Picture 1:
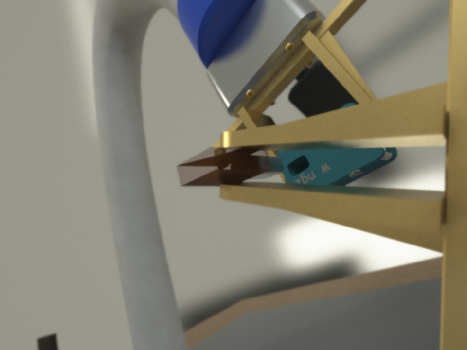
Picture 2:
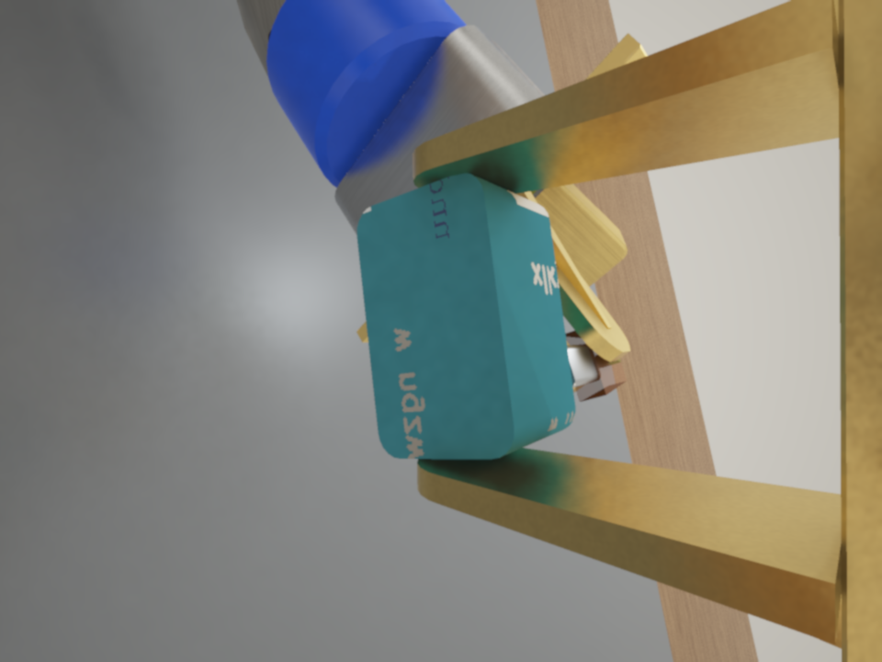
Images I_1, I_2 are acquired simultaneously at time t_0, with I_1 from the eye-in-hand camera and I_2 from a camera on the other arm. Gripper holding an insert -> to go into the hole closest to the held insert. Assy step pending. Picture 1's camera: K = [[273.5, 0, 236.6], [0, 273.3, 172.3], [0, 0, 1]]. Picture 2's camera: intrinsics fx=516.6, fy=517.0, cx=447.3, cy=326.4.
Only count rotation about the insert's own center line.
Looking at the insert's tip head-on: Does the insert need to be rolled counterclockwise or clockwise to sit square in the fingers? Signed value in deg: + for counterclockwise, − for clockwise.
20

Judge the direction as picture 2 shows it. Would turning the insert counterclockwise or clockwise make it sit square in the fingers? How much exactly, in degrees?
counterclockwise, 20°

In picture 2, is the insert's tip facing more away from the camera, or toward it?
toward
